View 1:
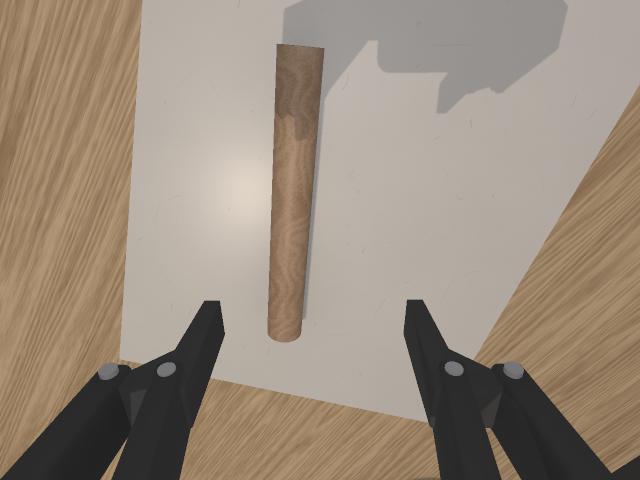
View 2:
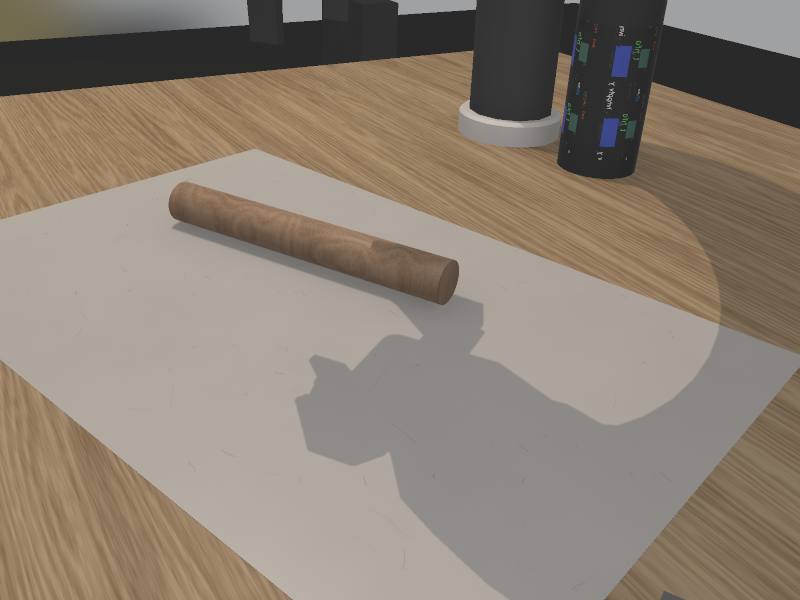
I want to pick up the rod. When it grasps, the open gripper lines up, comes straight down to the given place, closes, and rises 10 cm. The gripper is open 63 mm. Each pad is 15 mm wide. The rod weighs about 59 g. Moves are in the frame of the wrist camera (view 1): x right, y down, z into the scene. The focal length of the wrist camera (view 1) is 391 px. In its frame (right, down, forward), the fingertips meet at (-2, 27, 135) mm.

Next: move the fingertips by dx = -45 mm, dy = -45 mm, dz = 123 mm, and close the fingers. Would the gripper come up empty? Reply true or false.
true

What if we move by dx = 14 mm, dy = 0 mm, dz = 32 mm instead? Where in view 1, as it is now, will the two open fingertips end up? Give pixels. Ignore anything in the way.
(274, 303) and (422, 302)

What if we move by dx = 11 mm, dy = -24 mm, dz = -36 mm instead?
(229, 253) and (478, 251)
